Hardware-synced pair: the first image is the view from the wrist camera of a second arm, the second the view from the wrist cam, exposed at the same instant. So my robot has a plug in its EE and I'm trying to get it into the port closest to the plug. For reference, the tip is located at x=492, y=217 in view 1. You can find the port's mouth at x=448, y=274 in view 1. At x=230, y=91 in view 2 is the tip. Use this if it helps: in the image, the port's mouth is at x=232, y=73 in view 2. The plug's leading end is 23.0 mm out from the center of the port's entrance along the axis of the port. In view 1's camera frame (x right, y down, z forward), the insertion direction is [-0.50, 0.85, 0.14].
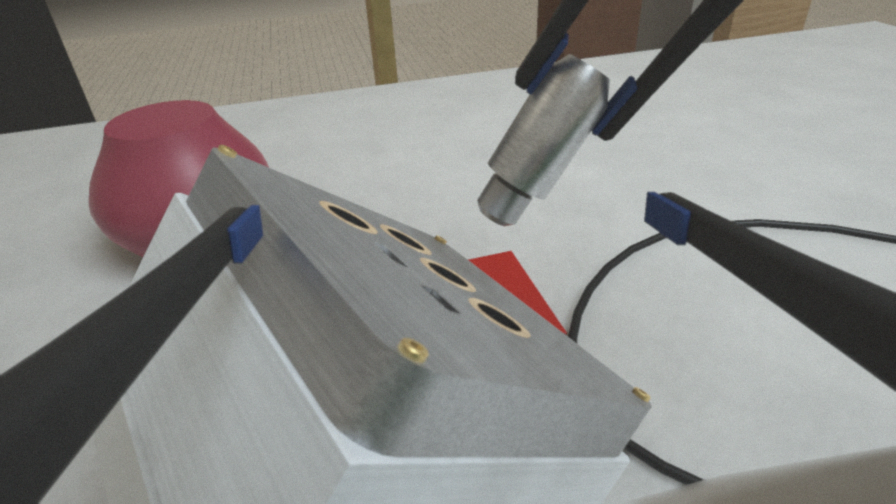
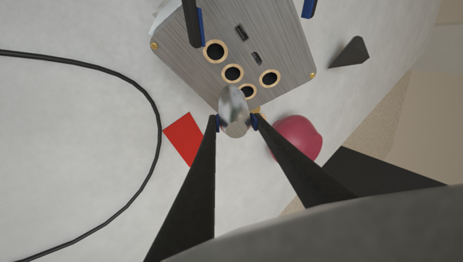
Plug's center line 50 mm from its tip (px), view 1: x=583, y=76
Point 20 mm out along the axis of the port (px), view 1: x=479, y=220
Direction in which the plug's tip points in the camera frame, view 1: [-0.50, 0.80, 0.33]
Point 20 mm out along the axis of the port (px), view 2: x=234, y=87
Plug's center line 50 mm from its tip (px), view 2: x=236, y=127
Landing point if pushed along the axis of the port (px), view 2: x=228, y=75
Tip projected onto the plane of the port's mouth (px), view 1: x=457, y=278
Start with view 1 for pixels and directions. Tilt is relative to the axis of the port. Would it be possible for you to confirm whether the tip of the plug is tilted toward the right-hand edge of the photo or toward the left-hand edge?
It is tilted toward the left-hand edge.
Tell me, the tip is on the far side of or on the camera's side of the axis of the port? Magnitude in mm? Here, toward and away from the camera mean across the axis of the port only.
Far side, 2.8 mm
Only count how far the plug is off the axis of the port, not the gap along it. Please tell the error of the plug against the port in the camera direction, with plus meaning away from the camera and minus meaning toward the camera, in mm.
+2.8 mm
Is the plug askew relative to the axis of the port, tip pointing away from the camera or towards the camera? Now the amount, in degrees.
Away, 11.0°
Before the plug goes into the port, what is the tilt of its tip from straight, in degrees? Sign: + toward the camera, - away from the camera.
-11.0°
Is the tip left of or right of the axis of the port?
Right
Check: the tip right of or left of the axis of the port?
Right
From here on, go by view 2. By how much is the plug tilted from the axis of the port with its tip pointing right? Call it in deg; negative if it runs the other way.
-1.7
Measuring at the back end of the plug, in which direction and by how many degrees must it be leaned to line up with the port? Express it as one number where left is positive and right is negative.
+1.7°
